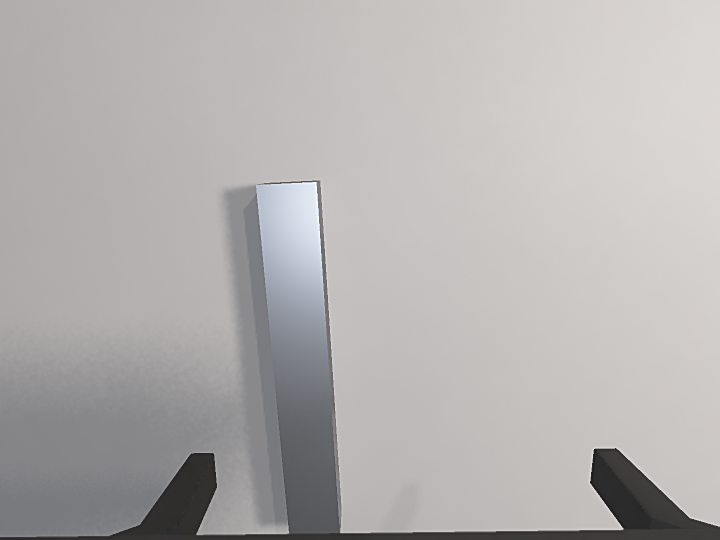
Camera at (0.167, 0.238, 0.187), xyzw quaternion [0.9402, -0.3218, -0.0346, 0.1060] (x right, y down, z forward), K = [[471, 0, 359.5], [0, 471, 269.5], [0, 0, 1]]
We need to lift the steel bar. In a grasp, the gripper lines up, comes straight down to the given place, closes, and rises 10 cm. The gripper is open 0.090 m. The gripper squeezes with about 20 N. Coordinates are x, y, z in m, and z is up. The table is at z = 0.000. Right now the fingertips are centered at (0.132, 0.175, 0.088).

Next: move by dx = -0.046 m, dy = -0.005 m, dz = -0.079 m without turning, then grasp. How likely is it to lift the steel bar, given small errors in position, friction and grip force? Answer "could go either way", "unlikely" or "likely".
likely
